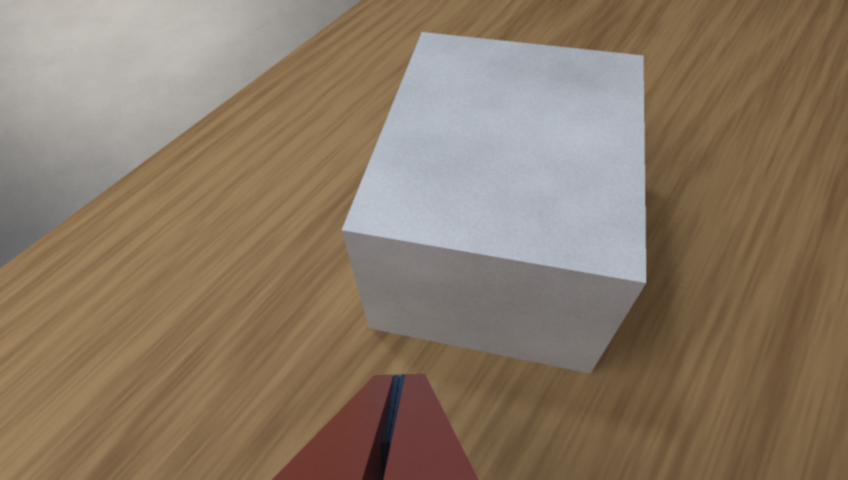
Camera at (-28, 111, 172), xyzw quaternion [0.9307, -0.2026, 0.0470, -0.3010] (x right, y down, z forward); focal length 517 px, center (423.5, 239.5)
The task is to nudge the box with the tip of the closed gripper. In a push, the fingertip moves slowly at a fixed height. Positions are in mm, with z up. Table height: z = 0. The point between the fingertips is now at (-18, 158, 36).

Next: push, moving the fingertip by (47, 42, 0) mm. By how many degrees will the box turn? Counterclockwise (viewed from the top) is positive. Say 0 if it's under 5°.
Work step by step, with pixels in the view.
The push goes from (400, 390) to (485, 218).
In the view, it goes mostly up.
The center of mass is at (502, 195). Projected to the push's height, it's at (504, 183).
The push's line passes through the center of mass.
Pushing up, through the center of mass, slides it with almost no turn.
Answer: 0
